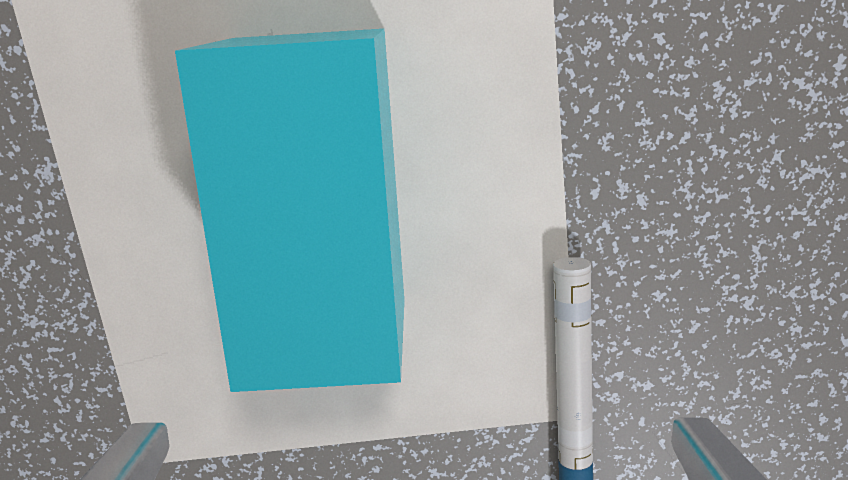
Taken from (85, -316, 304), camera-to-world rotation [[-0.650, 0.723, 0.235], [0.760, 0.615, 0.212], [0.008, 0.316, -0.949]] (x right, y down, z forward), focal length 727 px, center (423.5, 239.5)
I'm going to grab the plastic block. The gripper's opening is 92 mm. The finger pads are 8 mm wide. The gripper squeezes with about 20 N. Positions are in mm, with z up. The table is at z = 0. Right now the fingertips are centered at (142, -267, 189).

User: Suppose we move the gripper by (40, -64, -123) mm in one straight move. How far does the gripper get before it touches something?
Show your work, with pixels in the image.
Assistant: Path of the gripper's tip: (420, 434) to (197, 200)
Height above the table: 189 mm to 66 mm
After 136 mm, a finger hits the plastic block at (361, 213).
Answer: About 136 mm

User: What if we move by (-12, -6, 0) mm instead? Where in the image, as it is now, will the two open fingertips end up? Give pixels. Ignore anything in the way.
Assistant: (178, 373) and (697, 369)

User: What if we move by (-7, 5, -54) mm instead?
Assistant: (270, 305) and (636, 302)

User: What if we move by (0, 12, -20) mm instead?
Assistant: (244, 412) and (678, 408)

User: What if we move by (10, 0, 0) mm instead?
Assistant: (136, 473) and (631, 469)

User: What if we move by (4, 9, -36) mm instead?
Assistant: (239, 380) and (633, 376)

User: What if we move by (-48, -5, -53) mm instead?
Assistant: (341, 159) and (733, 156)

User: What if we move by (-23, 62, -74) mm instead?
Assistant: (476, 357) and (793, 354)
